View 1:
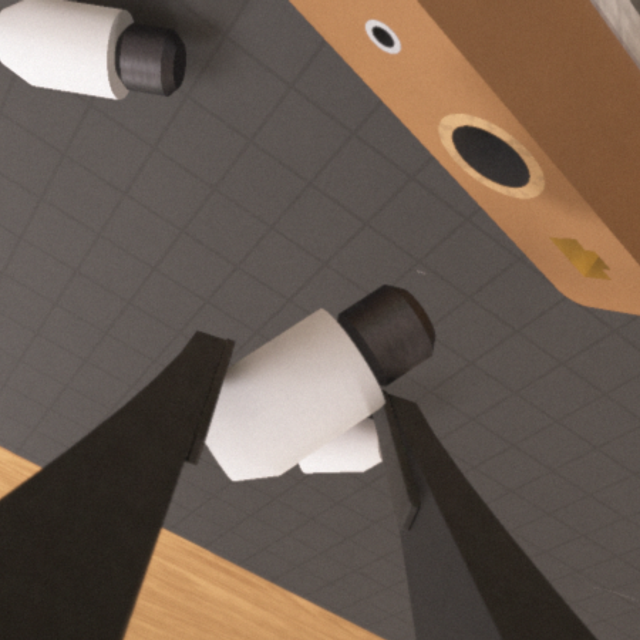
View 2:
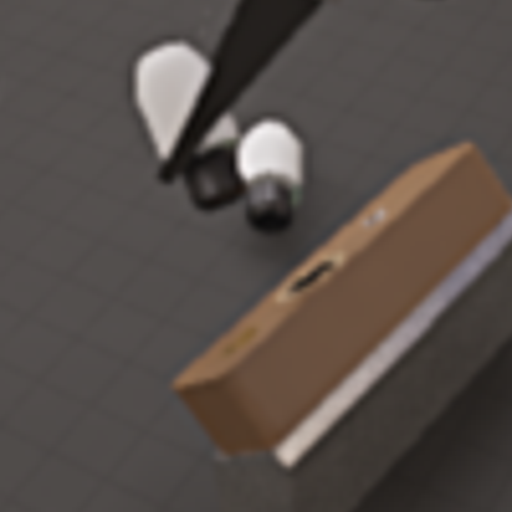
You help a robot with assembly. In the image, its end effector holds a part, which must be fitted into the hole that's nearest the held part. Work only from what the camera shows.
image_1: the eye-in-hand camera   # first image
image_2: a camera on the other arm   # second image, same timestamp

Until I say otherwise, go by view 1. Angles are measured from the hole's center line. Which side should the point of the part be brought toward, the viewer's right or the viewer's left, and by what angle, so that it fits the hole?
The viewer's left, 20°
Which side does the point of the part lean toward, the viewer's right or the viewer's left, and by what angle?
The viewer's right, 20°
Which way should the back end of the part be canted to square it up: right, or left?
It should be canted right.
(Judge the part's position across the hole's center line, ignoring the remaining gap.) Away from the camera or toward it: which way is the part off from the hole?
away
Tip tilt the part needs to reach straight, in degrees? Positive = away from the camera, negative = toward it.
-2°
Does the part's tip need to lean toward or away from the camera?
It needs to lean toward the camera.
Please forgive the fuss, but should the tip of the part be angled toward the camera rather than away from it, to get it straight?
Yes
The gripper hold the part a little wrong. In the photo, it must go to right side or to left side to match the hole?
Left side
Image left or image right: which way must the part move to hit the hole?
Image left
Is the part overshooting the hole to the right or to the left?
right
